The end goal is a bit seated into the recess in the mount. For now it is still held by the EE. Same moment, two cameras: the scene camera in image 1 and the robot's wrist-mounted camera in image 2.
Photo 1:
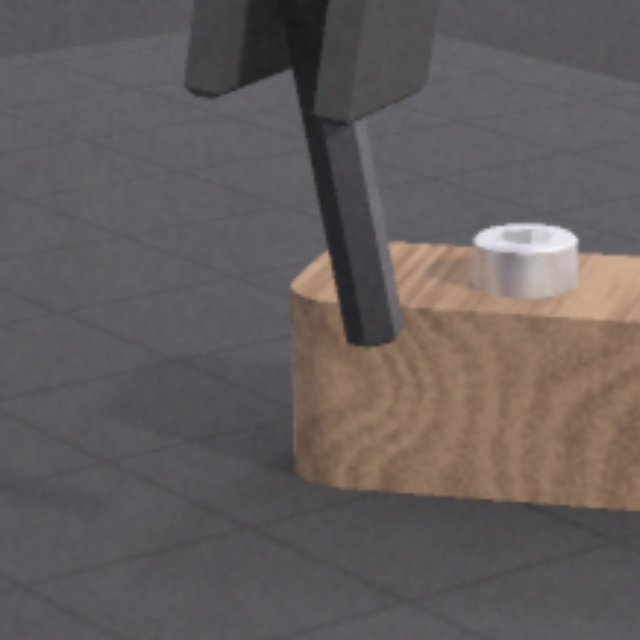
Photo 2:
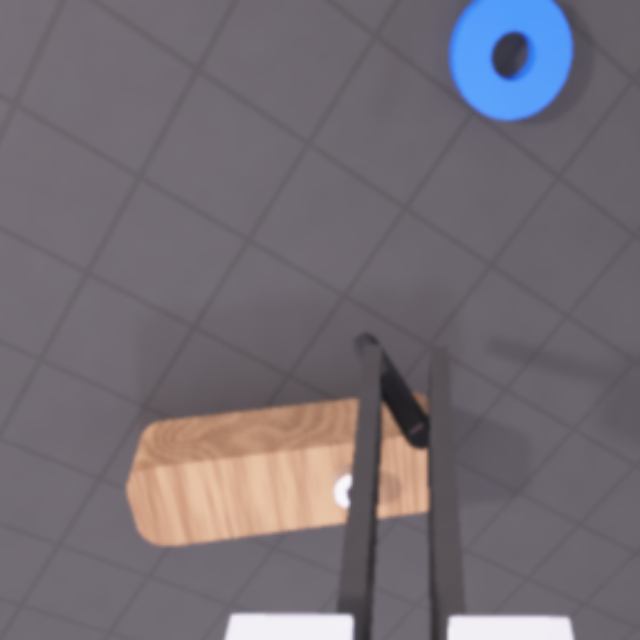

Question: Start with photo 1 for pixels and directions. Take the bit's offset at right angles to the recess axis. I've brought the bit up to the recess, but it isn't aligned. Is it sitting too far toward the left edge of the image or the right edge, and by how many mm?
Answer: The left edge, 15.1 mm
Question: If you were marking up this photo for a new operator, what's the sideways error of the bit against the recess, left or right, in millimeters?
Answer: Left, 15.1 mm
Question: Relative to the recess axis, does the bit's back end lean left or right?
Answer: Left
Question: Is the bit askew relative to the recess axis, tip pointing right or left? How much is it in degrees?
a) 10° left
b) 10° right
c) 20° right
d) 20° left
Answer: b
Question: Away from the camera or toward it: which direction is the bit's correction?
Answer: Away from the camera.
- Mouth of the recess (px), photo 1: (525, 236)
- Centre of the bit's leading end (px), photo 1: (376, 339)
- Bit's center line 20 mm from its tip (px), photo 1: (337, 136)
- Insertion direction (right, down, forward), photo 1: [0.00, 0.94, 0.35]
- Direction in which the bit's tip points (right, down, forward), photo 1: [0.17, 0.91, 0.37]
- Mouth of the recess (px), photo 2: (356, 492)
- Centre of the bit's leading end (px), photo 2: (363, 343)
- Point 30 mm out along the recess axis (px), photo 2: (367, 579)
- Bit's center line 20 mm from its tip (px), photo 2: (387, 381)
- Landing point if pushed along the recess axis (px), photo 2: (363, 341)
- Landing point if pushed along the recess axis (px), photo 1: (376, 344)
